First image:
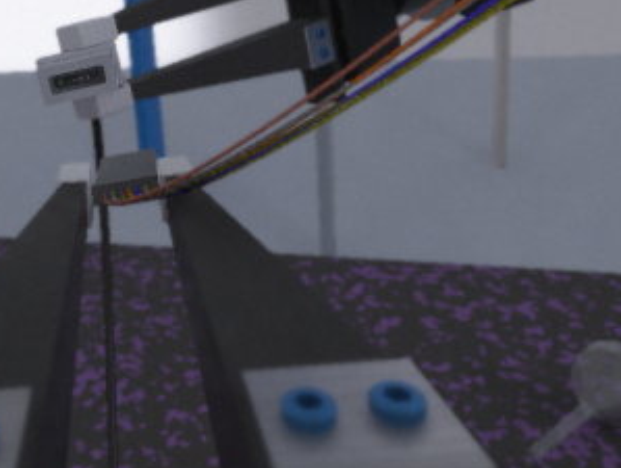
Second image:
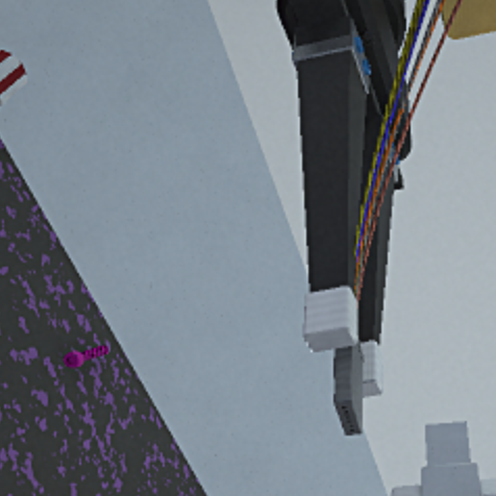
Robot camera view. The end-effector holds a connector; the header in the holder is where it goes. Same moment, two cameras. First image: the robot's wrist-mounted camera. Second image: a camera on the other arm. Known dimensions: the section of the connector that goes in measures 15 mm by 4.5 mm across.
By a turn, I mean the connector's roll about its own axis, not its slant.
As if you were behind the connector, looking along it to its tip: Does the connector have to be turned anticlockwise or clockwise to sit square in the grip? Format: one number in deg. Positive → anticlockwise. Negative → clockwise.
-8

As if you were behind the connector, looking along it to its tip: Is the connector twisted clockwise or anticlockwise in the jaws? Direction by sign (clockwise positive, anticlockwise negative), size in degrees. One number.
-8

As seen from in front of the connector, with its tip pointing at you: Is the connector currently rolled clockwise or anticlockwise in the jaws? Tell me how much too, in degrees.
clockwise, 8 deg

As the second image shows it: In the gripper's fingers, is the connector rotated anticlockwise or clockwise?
clockwise
